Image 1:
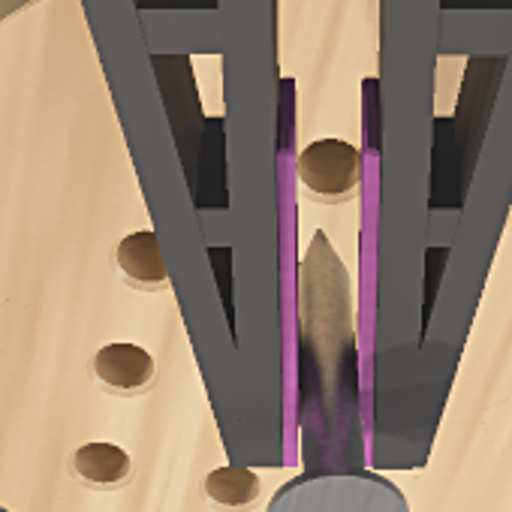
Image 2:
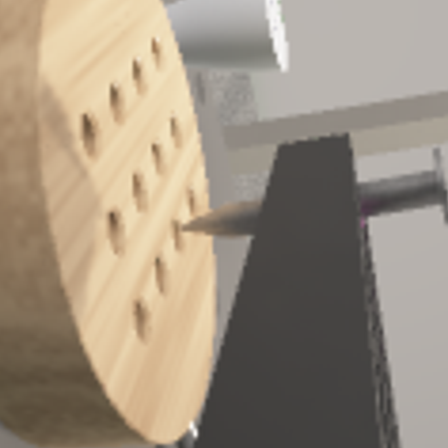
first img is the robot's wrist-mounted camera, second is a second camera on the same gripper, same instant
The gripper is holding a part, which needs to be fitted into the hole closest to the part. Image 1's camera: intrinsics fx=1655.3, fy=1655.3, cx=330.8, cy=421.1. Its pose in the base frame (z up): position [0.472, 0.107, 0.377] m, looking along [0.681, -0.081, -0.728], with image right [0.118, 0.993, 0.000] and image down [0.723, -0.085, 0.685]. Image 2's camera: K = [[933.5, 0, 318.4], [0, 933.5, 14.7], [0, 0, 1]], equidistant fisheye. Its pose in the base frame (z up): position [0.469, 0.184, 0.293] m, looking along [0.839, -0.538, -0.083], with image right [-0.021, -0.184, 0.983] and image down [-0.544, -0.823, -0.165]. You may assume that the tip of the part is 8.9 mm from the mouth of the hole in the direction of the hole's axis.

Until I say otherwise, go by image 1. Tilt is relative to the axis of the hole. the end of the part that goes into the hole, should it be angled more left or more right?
right
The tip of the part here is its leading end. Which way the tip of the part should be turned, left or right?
It should be turned to the right.
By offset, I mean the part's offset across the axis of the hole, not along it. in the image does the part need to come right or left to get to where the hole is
right
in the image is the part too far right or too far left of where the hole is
too far left
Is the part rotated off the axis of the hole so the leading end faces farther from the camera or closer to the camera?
farther
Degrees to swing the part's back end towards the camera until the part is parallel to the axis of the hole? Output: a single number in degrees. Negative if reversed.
-2
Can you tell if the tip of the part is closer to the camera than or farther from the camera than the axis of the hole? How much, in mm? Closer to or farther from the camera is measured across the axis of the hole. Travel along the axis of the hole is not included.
0 mm
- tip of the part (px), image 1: [319, 232]
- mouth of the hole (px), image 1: [330, 171]
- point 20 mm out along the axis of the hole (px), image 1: [330, 308]
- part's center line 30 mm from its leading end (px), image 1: [333, 462]
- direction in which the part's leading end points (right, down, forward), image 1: [-0.04, -0.66, 0.75]
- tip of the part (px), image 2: [180, 228]
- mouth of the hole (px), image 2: [117, 231]
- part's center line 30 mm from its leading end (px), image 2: [395, 194]
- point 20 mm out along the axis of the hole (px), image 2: [256, 214]
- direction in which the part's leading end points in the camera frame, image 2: [-0.97, 0.19, 0.13]
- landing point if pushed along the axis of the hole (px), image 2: [119, 235]
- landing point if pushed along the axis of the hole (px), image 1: [319, 174]
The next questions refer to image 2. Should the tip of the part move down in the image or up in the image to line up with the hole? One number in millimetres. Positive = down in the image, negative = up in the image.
-1
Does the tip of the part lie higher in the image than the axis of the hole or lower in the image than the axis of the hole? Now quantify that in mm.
lower, 1 mm
